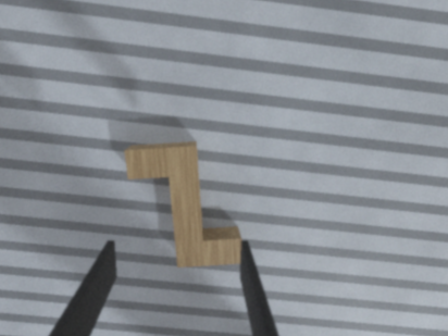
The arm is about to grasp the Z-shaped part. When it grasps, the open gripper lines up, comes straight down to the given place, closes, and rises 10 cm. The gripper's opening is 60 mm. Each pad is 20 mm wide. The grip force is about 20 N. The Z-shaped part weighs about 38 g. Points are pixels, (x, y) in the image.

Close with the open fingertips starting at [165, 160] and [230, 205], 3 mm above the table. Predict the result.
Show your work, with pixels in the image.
Way in: a finger hits the Z-shaped part at [151, 174].
Answer: A finger hits the Z-shaped part on the way in.
